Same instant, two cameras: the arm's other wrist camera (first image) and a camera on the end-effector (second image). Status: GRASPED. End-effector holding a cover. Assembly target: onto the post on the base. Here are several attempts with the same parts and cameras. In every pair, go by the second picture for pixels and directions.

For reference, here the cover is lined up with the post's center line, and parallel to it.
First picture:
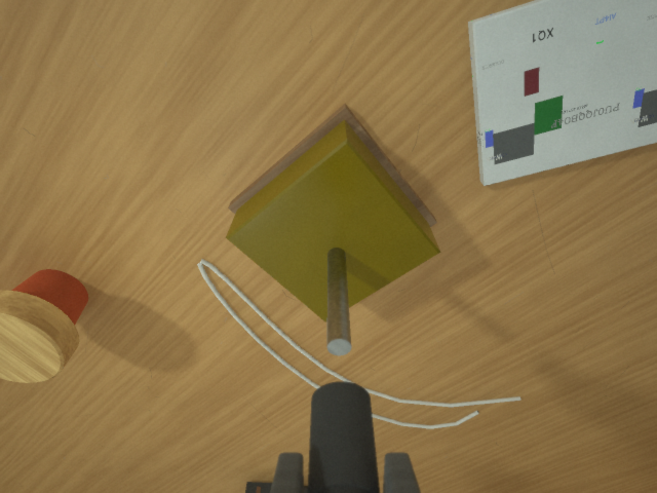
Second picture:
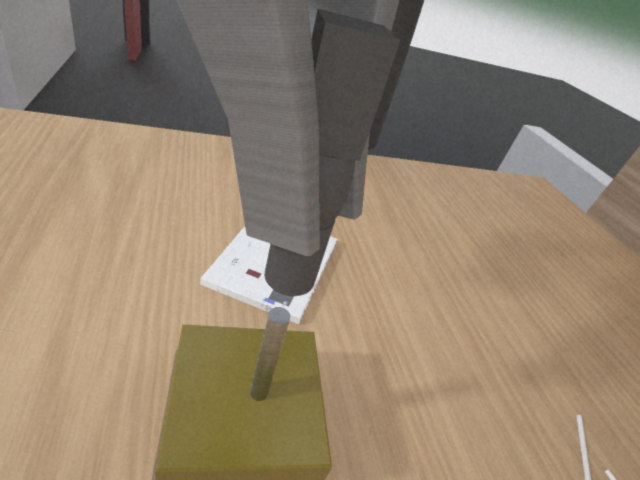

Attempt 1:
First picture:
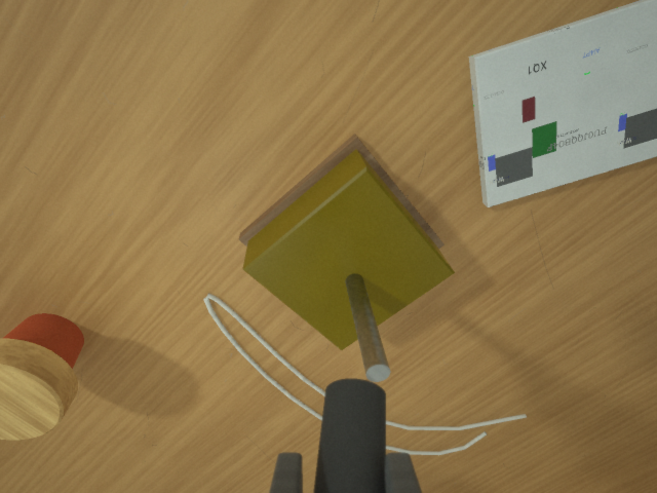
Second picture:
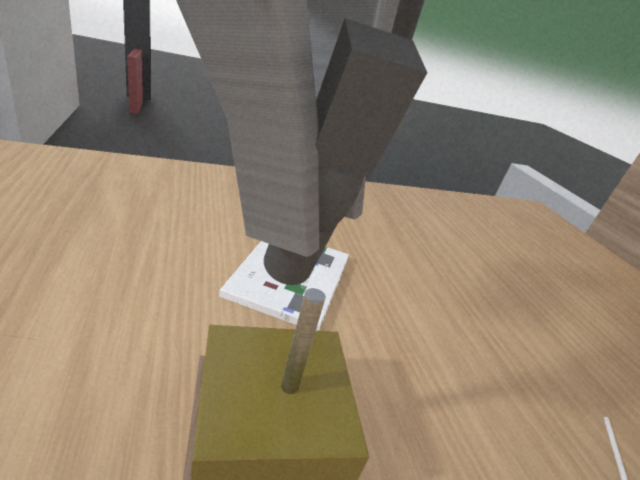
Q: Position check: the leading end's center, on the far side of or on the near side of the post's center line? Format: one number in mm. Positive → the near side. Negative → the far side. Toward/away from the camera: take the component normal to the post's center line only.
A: 4.5
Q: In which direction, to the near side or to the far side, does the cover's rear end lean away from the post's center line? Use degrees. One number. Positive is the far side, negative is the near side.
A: -16
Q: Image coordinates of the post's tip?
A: (315, 295)
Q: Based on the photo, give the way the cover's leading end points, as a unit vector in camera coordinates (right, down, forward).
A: [-0.31, 0.60, 0.74]
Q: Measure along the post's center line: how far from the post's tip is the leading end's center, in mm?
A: 12.1 mm

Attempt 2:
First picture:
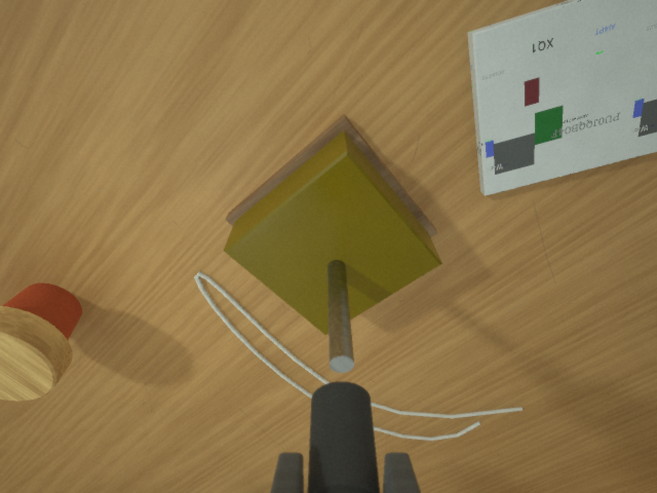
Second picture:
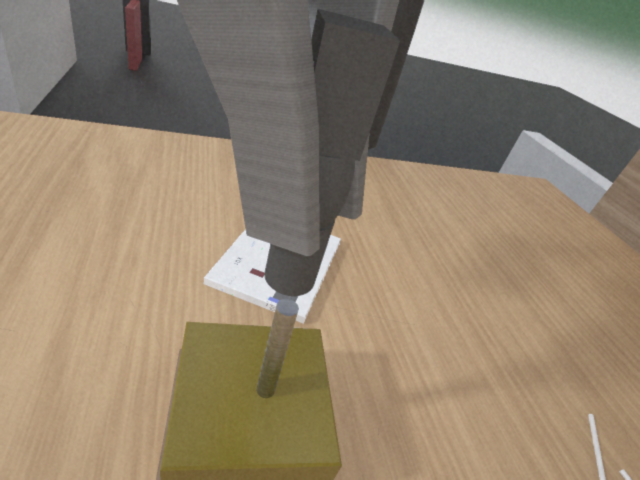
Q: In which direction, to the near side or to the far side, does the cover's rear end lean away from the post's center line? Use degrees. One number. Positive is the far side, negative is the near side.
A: -1
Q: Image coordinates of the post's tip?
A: (287, 307)
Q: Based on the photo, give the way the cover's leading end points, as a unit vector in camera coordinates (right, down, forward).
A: [-0.23, 0.75, 0.62]
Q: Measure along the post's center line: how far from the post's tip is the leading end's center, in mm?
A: 11.9 mm

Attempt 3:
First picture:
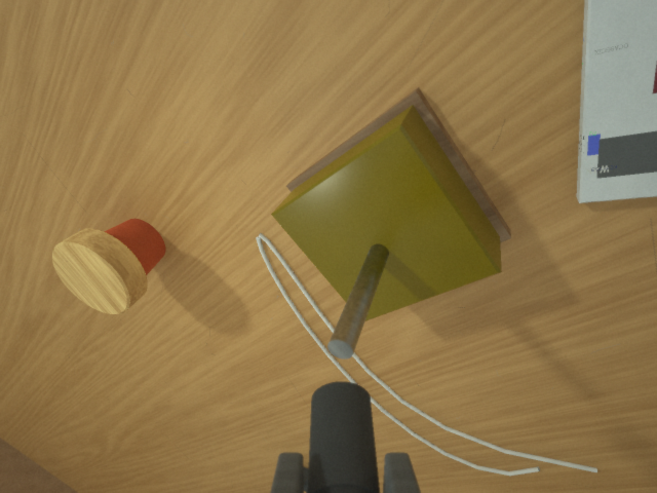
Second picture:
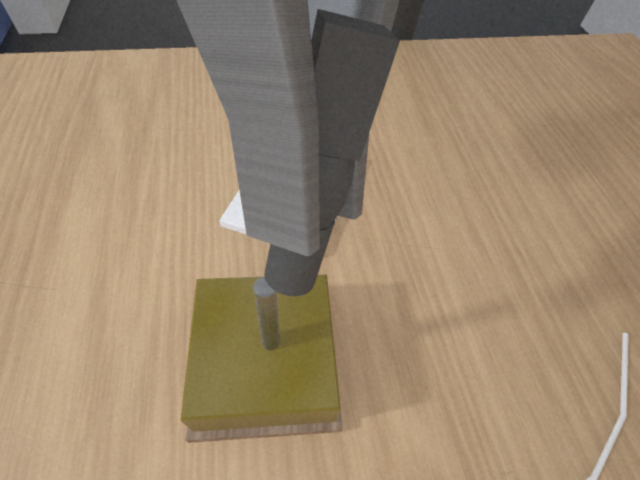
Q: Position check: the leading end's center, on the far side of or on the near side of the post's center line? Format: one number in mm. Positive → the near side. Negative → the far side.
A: 2.6
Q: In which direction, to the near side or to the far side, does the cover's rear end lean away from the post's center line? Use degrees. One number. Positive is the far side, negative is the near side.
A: 15
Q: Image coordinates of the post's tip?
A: (264, 286)
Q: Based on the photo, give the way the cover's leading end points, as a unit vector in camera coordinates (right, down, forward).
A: [-0.23, 0.75, 0.62]
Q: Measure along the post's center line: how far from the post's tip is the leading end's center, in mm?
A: 9.0 mm

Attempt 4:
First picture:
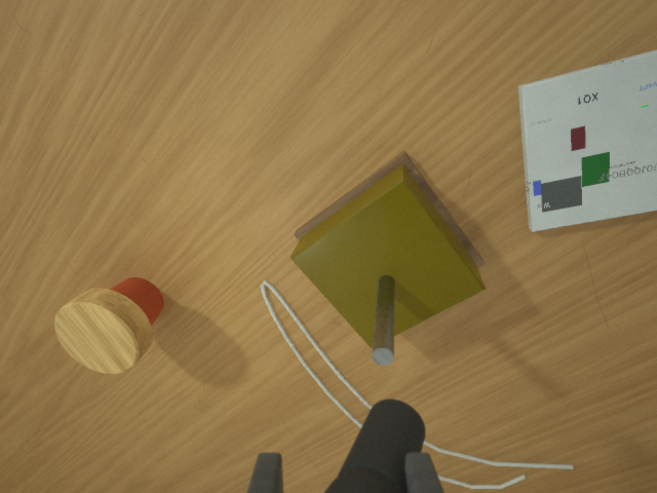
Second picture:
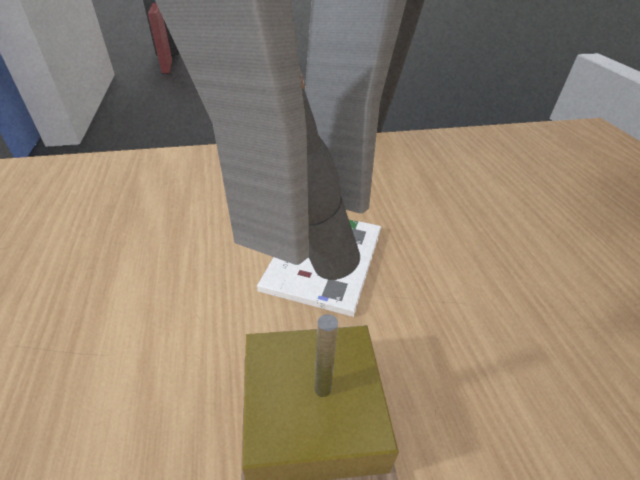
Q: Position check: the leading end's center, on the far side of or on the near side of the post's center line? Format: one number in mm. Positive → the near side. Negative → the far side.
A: -4.0
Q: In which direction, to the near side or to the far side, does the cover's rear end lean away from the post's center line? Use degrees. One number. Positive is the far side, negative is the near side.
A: -7
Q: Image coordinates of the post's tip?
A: (327, 322)
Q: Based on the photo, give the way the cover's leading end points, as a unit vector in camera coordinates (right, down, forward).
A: [0.29, 0.65, 0.70]
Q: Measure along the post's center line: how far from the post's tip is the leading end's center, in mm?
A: 25.5 mm

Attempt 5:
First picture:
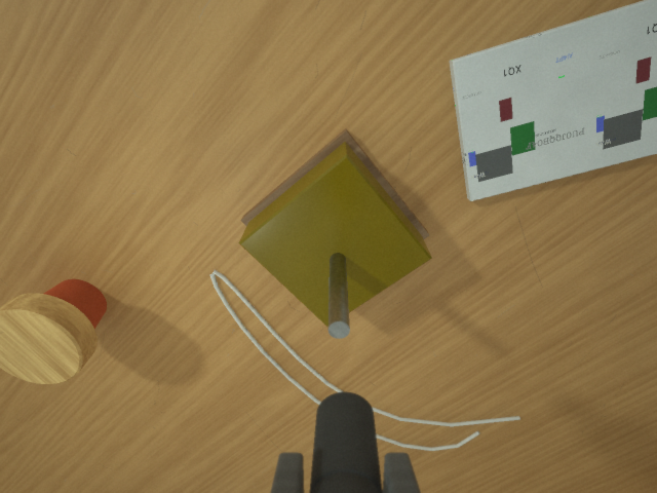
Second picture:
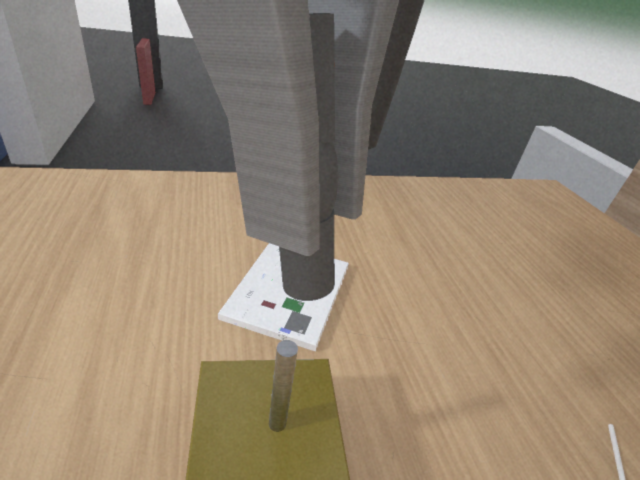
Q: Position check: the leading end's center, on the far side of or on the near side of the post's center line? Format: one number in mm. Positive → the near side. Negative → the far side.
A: 0.7
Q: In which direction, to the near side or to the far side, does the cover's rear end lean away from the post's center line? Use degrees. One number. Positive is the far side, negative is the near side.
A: 4
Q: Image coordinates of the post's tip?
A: (287, 348)
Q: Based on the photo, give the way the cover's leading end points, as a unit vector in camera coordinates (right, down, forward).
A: [0.03, 0.85, 0.53]
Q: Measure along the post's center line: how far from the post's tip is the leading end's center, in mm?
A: 29.2 mm
